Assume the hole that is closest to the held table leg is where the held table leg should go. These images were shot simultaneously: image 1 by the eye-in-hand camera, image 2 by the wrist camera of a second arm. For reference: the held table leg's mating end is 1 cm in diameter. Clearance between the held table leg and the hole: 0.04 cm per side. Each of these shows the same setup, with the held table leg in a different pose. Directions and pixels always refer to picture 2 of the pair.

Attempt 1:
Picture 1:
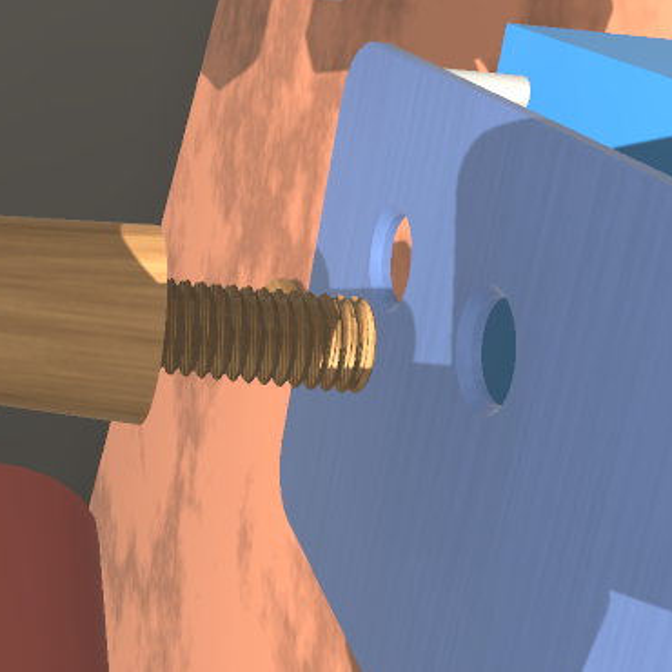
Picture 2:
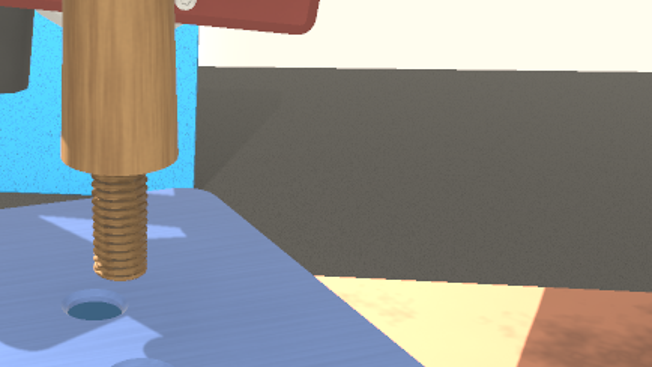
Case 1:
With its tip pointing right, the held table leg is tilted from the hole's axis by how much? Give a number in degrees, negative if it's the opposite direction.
0

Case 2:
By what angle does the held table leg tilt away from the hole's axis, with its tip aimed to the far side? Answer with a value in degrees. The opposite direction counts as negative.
1

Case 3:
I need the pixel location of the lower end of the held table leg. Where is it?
(120, 269)

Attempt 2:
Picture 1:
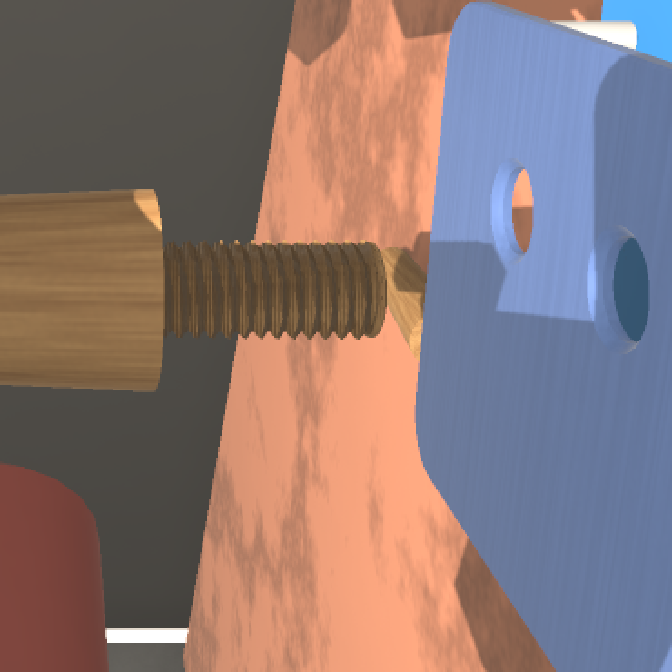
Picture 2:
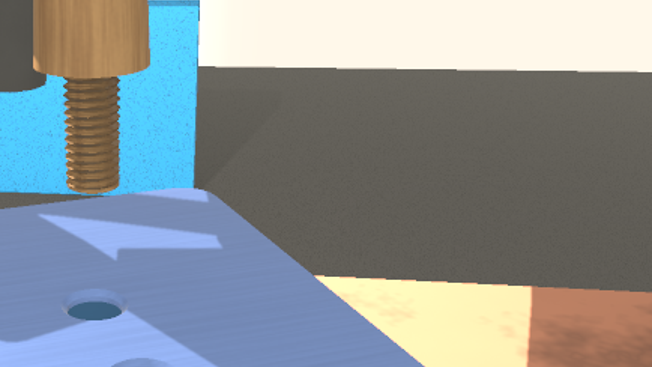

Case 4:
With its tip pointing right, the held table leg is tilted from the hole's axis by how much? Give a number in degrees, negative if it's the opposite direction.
0

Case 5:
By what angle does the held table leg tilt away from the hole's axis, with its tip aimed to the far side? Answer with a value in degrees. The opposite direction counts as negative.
0

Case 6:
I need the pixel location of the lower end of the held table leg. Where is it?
(93, 185)
